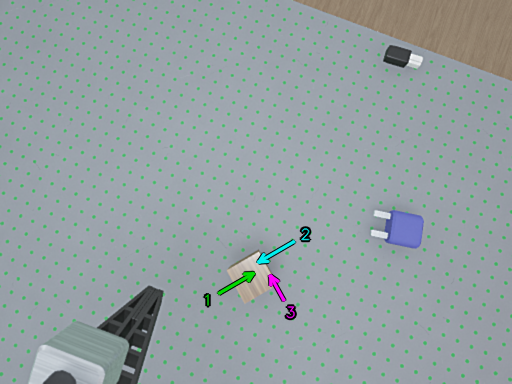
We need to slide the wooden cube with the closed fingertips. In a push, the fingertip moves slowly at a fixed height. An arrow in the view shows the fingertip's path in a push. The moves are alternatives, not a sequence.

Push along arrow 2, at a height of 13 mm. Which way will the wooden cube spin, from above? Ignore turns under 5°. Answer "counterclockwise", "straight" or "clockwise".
counterclockwise

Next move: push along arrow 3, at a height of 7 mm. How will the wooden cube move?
It slides, and turns counterclockwise by about 20° (seen from above).
